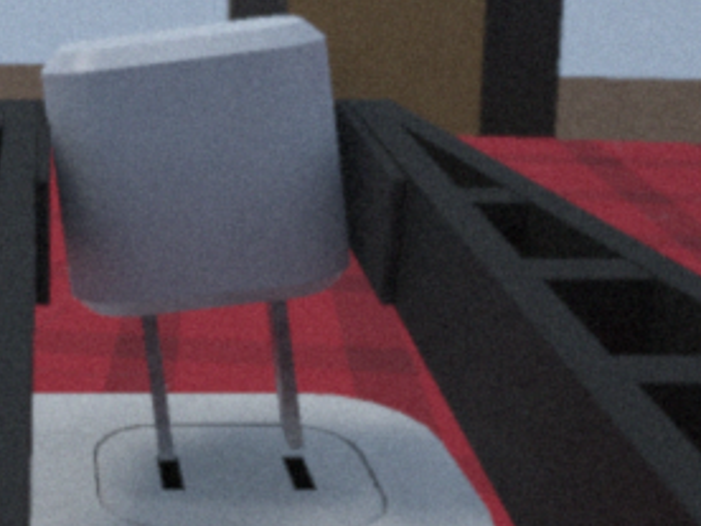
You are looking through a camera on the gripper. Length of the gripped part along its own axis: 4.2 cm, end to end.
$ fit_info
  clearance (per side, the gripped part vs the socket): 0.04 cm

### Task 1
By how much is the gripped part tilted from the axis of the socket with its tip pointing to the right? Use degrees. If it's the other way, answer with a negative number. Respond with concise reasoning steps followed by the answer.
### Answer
Tip at (229, 444)
30 mm back along its center line: (192, 151)
If it were straight, that would be at (235, 153)
The difference has a component of 43.5 px to the left
At about 10.28 px/mm, that's 43.5 / 10.28 = 4.2 mm
Its rear end leans asin(4.2 / 30) = 8° that way, so its tip points to the right
=> 8

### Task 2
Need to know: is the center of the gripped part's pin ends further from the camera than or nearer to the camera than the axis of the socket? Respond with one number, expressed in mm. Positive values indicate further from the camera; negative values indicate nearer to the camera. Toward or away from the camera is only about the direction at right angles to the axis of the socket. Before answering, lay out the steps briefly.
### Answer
Tip at (229, 444), socket at (234, 473)
Gap along the axis ≈ 1.7 mm
Pushed straight in, it lands at (228, 460)
Its miss has a component of 12.4 px further from the camera
Scale that way ≈ 4.71 px/mm
Offset = 12.4 / 4.71 = 2.6 mm
=> 2.6

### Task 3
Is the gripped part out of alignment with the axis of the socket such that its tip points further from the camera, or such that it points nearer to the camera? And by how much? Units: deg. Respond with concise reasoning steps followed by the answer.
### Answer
If it were straight, the gripped part would be seen about 64° from end-on
It's seen about 68° from end-on
Its rear end leans 68 - 64 = 4° further from the camera, so its tip points nearer to the camera
=> 4° nearer

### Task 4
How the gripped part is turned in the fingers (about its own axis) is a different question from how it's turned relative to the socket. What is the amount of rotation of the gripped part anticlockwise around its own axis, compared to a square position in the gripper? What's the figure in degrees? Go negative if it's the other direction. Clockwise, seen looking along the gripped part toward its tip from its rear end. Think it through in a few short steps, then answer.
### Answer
Across its tip, its midline runs from (159, 451) to (299, 437)
Square in the fingers, that would run from (159, 453) to (299, 435)
So it's rolled about 3° clockwise
=> -3
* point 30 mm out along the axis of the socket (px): (241, 176)
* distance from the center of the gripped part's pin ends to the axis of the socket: 2.7 mm
